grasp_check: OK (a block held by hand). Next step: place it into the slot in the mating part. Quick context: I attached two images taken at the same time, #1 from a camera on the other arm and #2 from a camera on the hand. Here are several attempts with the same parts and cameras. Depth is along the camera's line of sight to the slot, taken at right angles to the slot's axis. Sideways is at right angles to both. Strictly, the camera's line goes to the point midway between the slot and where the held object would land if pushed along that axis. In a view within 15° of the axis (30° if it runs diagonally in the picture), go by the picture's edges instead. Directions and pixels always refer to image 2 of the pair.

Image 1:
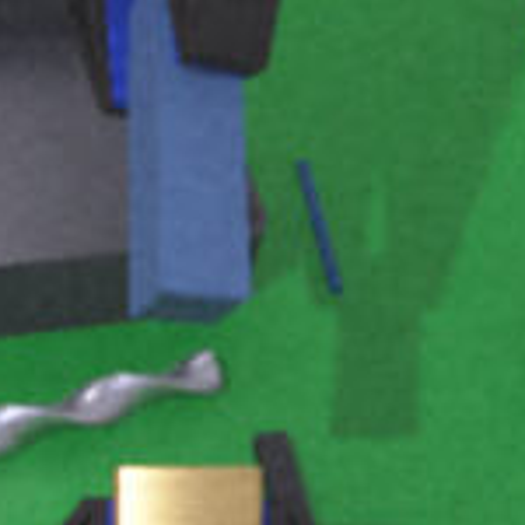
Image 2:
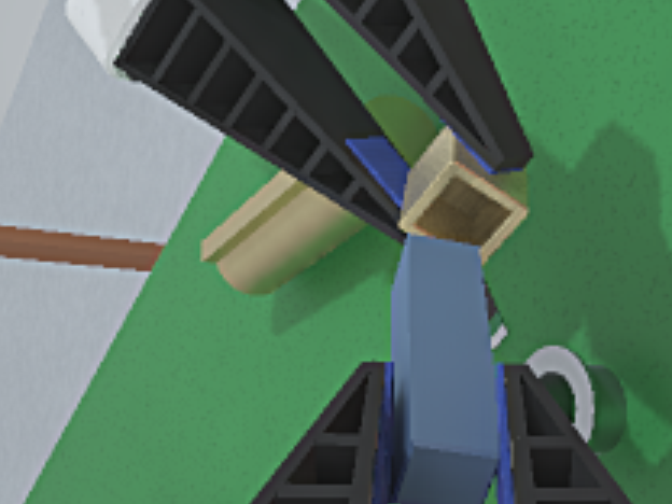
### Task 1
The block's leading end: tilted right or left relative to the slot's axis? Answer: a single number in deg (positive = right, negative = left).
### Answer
-5
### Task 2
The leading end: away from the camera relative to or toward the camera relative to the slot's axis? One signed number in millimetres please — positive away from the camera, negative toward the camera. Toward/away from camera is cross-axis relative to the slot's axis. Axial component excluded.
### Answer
-3.0
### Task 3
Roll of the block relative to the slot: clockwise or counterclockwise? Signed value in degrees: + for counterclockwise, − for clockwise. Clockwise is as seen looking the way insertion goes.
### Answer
21
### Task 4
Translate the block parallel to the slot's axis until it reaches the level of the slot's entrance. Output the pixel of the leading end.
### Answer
[441, 205]

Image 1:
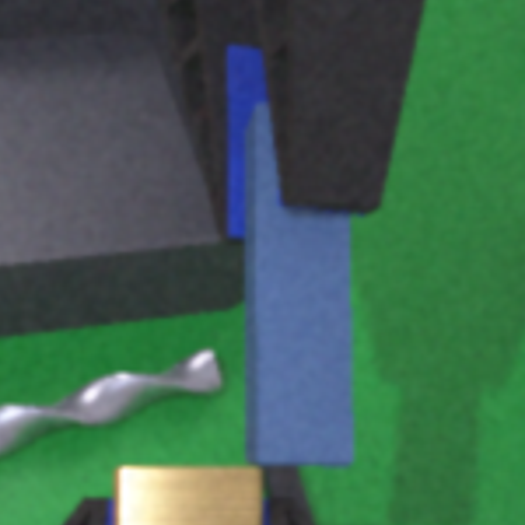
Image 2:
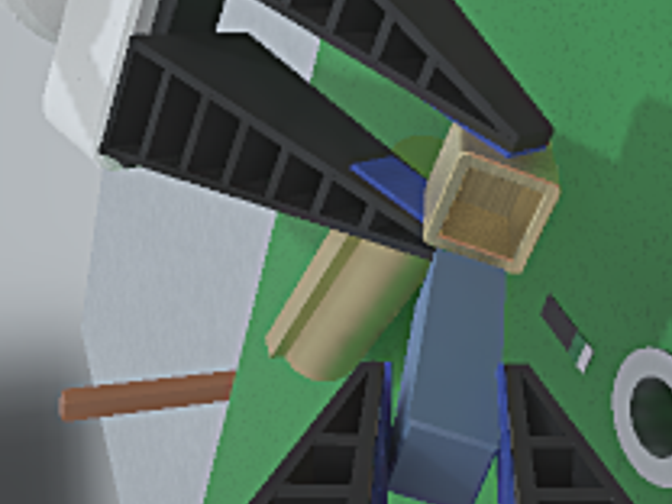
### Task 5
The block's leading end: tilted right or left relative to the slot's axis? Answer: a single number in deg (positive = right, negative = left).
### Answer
4
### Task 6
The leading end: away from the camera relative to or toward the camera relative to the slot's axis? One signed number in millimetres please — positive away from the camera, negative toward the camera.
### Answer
15.4
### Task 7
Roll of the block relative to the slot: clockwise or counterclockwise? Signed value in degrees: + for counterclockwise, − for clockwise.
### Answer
4
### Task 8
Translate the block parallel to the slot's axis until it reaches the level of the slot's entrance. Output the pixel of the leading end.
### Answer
[460, 284]

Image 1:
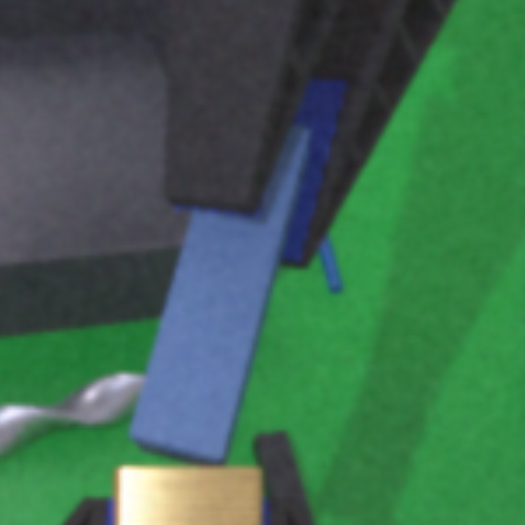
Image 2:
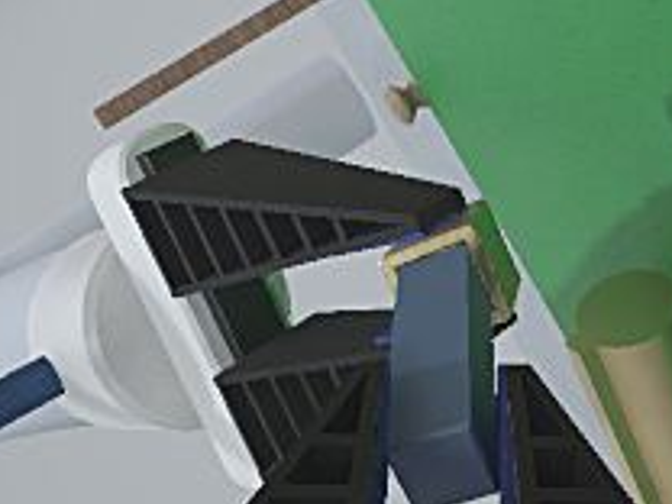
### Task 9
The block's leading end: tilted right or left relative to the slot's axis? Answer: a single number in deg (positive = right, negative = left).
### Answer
-13
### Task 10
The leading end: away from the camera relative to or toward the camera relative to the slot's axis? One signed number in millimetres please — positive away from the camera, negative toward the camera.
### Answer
-1.9
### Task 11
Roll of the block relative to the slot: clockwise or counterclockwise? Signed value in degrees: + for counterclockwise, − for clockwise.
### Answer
-4
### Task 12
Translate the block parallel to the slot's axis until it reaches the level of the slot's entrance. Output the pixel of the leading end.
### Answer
[446, 279]

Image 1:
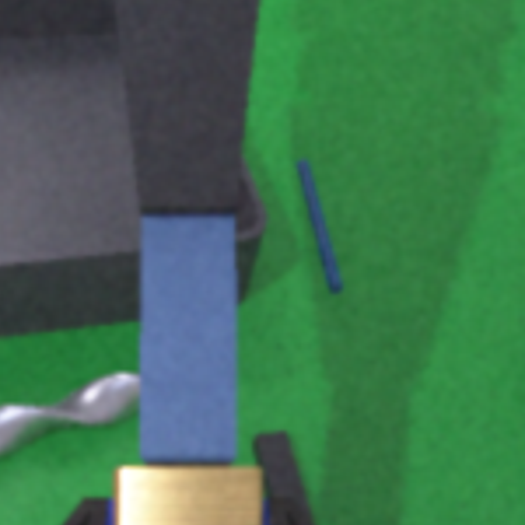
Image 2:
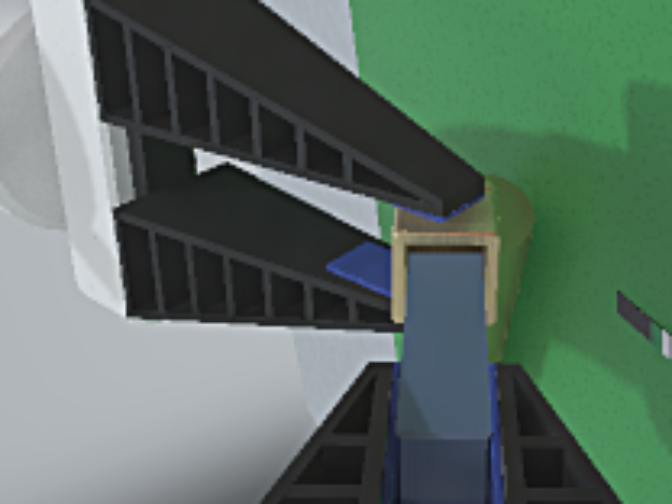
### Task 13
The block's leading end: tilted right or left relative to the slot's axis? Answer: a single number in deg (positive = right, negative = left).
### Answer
0
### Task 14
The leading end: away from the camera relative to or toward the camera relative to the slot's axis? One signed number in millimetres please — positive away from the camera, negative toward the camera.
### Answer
0.0
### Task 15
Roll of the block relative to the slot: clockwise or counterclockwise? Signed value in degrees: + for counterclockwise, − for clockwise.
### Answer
0
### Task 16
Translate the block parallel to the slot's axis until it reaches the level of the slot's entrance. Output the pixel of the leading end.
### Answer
[445, 280]

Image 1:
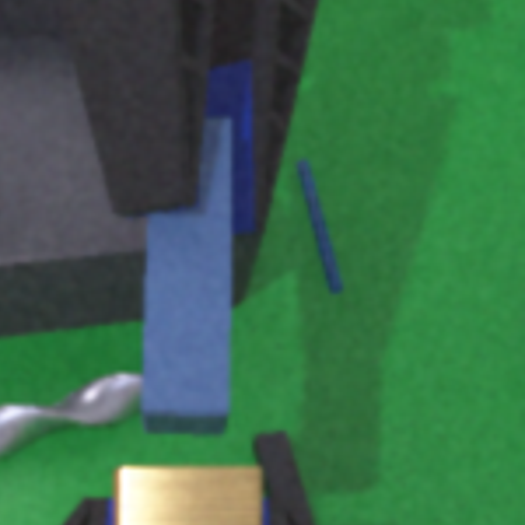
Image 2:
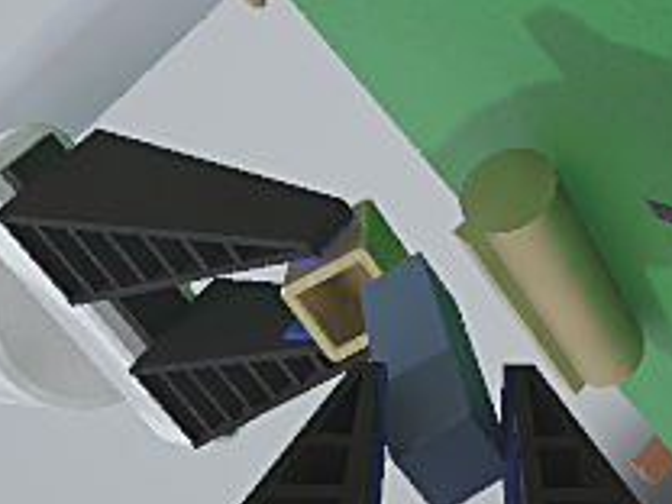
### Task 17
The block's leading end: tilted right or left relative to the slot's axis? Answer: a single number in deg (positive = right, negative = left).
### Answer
-8
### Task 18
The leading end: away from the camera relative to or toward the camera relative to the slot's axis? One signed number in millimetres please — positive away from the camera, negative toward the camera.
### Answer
-9.4
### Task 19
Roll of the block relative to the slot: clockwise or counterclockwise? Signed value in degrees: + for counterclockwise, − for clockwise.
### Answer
1
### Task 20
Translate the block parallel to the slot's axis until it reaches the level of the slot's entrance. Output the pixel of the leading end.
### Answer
[408, 272]

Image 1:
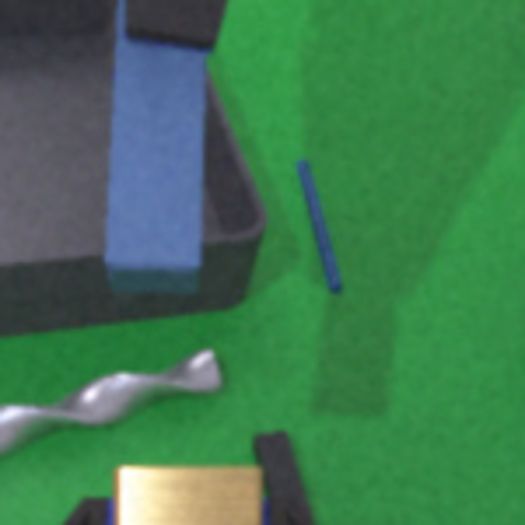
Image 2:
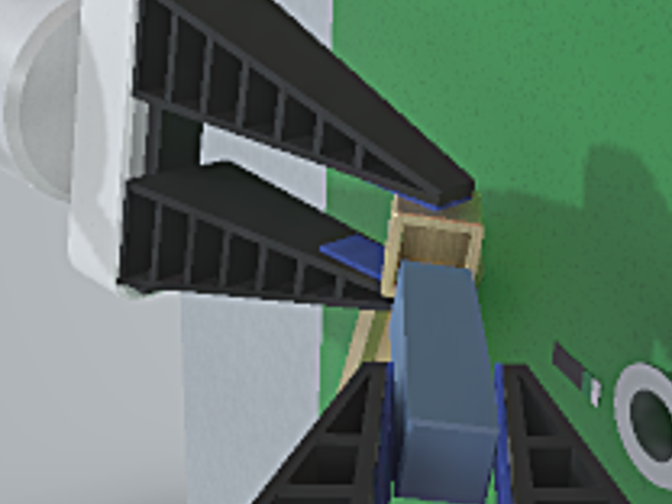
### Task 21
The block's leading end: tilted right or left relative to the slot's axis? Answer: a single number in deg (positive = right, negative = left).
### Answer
-3
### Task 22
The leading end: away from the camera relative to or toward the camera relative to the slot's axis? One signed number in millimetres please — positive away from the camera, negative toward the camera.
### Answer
-5.6
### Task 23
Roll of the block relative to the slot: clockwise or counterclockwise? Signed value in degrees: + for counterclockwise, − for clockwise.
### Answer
-1
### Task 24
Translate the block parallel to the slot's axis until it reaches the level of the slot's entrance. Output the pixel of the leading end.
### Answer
[430, 239]
